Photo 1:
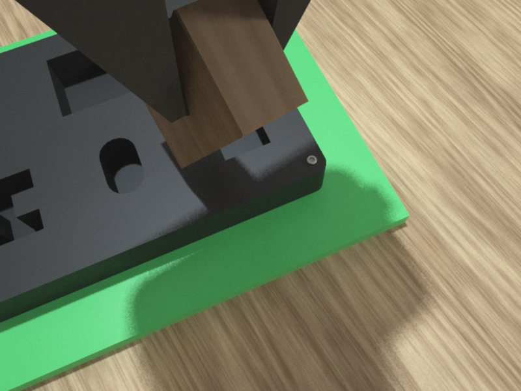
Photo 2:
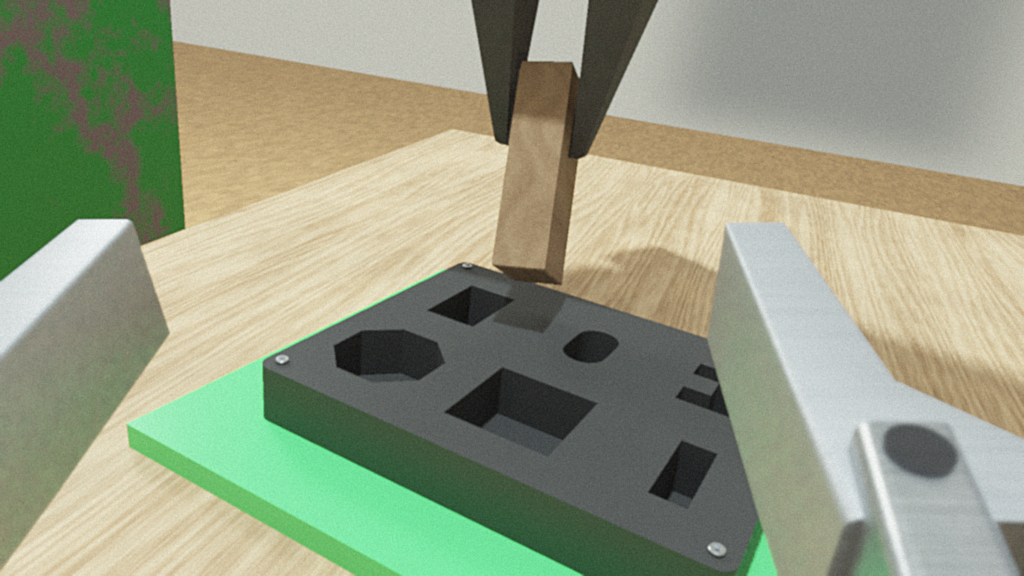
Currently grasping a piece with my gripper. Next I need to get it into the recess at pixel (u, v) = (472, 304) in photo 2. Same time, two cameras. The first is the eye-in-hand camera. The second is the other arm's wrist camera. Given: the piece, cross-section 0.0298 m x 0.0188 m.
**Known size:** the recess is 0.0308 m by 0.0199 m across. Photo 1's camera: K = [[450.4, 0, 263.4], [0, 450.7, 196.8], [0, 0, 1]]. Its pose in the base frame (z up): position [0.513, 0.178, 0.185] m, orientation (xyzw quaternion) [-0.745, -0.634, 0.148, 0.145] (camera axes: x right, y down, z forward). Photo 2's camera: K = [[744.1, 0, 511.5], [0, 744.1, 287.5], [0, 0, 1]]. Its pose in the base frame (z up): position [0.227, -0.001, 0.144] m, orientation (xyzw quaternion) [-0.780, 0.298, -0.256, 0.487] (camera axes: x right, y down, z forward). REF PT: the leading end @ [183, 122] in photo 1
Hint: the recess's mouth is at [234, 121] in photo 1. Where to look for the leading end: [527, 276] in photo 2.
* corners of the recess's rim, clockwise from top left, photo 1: [199, 102], [242, 86], [270, 142], [225, 160]
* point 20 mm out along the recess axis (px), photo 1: [228, 92]
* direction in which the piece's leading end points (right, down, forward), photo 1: [-0.35, 0.03, 0.94]
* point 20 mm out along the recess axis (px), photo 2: [476, 255]
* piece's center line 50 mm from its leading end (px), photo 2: [546, 142]
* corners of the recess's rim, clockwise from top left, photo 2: [426, 310], [471, 285], [515, 299], [472, 327]
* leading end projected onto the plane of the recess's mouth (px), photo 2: [522, 318]
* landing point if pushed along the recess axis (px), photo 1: [191, 144]
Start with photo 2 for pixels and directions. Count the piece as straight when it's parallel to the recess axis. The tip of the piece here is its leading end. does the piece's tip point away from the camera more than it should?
no
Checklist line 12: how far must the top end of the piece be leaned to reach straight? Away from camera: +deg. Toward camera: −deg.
-31°
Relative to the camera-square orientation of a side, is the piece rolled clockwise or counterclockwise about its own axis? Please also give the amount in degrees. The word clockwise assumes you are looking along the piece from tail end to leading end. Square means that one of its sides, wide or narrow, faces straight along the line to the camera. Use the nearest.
clockwise, 15°
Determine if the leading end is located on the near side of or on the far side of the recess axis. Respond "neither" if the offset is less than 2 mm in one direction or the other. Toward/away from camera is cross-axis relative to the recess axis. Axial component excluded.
near side
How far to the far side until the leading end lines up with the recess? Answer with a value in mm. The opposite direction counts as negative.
7
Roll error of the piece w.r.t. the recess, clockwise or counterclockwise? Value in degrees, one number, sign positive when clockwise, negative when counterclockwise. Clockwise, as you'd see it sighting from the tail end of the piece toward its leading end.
-10
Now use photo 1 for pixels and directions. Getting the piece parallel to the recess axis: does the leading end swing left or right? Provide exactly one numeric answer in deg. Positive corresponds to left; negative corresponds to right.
-16
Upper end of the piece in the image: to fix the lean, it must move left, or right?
left
